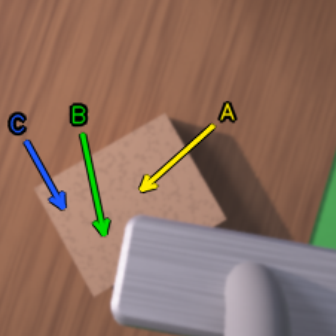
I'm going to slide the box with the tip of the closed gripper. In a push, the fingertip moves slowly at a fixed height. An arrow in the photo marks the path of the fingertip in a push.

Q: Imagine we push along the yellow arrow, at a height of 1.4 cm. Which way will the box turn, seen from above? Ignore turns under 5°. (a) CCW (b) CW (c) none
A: c
